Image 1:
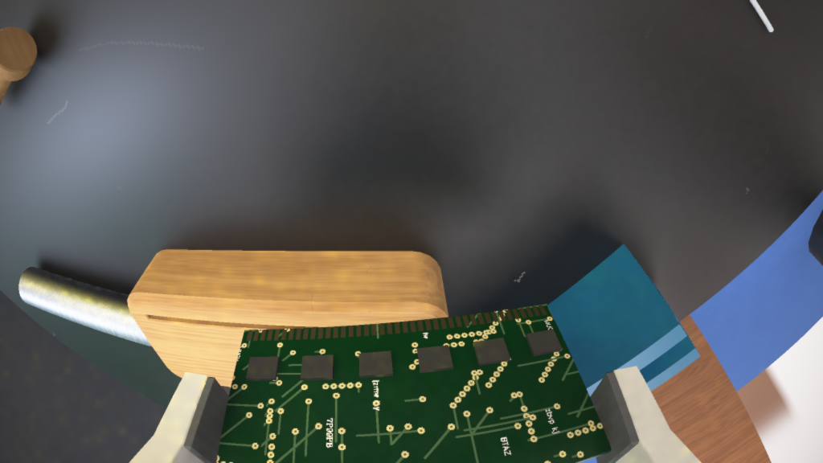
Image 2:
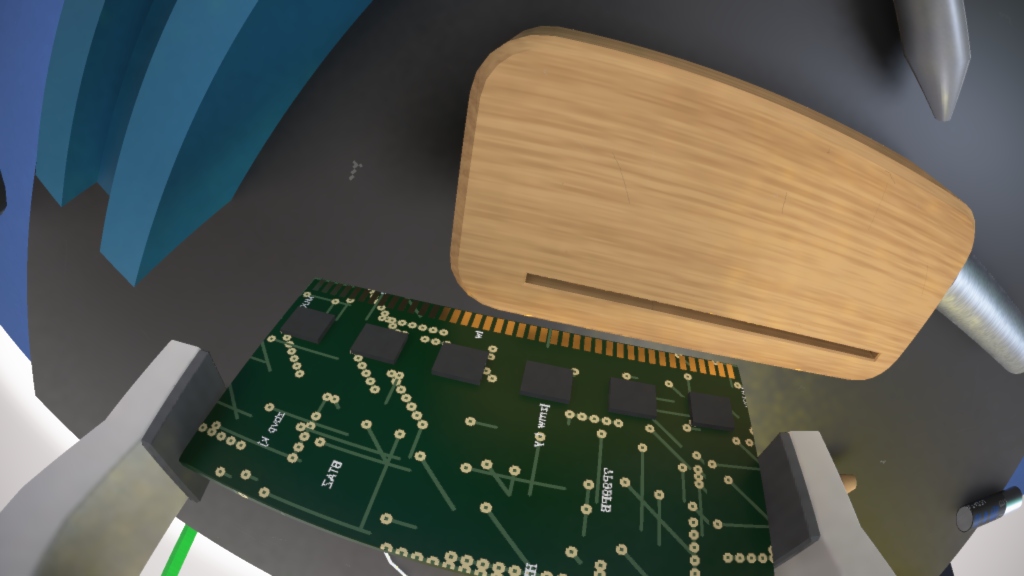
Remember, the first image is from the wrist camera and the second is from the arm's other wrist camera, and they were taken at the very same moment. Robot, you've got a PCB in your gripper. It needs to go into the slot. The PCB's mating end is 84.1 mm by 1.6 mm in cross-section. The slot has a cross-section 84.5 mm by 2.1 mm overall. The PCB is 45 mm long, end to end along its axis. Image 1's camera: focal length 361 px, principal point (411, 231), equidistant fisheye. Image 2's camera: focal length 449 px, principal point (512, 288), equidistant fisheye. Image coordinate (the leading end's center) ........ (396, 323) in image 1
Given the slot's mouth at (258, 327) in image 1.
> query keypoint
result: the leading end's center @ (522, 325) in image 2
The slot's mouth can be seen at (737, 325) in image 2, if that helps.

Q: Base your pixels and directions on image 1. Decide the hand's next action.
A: Swing the PCB's tail end 3° left, pivoting on its leading end. Twist it 3° clockwise, as seen from its tail end. Move the PCB 38.1 mm left and 17.1 mm away from the camera. Then guide it straight in.
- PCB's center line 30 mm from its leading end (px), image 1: (408, 428)
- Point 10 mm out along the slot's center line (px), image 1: (250, 354)
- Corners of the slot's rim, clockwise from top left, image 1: (149, 315), (395, 328), (395, 333), (152, 319)
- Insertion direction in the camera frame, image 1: [-0.05, -0.58, 0.81]
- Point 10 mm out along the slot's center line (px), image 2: (750, 362)
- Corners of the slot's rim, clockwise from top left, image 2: (535, 276), (875, 353), (870, 359), (533, 285)
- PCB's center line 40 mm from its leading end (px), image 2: (468, 533)
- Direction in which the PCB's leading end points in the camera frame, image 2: [0.18, -0.59, 0.79]
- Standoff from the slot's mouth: 3.6 mm
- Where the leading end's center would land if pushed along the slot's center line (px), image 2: (524, 312)
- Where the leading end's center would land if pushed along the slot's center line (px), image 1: (396, 313)

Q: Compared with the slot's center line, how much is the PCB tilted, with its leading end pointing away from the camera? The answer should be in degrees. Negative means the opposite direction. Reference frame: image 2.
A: 1

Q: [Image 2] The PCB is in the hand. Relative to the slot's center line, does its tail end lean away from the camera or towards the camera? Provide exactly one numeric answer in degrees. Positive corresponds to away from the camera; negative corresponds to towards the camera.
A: -1

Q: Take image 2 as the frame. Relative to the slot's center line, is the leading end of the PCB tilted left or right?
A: Right
